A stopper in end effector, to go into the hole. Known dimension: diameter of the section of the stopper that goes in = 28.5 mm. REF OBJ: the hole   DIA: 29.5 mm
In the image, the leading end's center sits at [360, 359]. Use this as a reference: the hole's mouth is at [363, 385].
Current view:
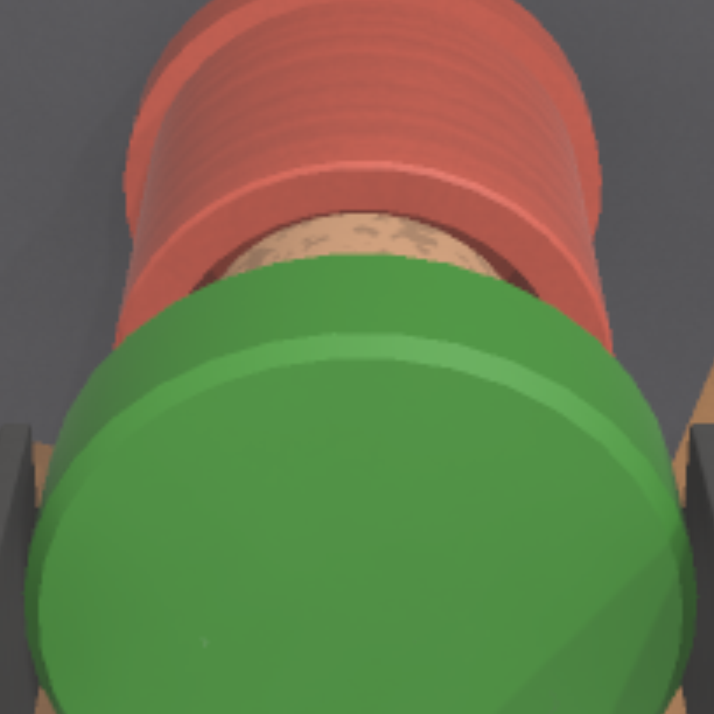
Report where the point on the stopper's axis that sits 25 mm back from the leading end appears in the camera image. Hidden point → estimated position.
[360, 593]

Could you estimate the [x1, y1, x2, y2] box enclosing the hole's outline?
[162, 211, 564, 546]

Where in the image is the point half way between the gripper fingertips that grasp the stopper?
[360, 534]

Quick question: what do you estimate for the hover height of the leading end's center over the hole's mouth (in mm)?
2 mm

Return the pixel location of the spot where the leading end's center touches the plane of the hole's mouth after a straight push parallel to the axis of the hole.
[360, 346]

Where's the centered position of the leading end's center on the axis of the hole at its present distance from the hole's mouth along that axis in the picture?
[363, 399]

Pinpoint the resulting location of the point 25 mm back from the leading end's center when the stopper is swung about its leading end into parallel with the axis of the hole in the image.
[360, 593]

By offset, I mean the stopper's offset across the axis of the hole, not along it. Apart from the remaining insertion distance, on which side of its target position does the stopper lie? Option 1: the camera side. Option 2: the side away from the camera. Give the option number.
1

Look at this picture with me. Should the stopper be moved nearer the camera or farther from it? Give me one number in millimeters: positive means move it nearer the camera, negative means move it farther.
-3 mm
